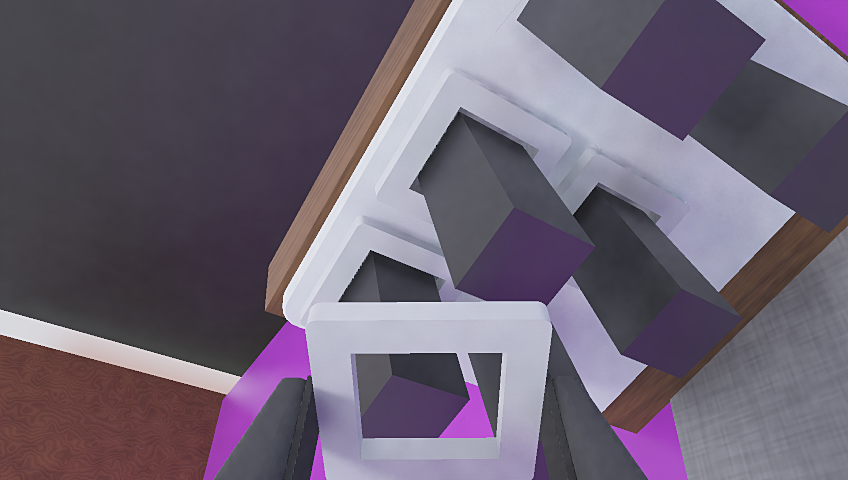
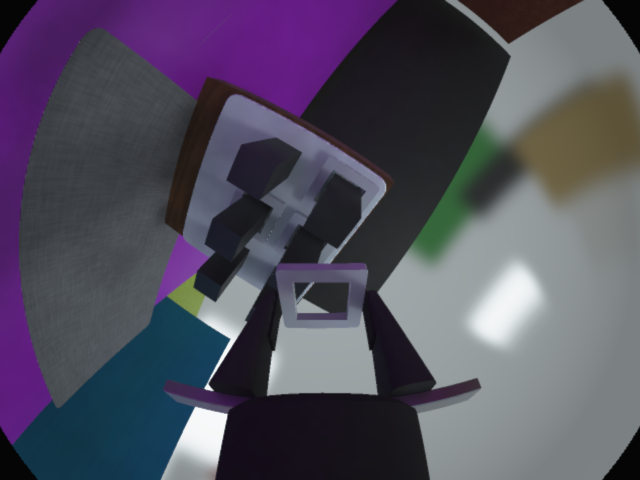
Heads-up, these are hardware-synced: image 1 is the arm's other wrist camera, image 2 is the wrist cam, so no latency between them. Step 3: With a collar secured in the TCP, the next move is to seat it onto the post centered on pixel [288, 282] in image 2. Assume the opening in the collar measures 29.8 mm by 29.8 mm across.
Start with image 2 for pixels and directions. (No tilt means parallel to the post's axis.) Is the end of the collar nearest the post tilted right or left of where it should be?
left

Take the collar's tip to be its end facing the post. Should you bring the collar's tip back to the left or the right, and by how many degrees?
The right, 10°

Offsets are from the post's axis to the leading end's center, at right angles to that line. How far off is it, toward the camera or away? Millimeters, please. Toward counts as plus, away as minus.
+20 mm

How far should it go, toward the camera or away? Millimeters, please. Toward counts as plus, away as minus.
-20 mm

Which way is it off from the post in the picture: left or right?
Right

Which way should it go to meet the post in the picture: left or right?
Left

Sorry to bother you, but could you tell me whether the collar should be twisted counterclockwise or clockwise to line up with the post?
Clockwise

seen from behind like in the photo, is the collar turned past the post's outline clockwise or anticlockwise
anticlockwise

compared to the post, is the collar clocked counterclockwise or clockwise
counterclockwise
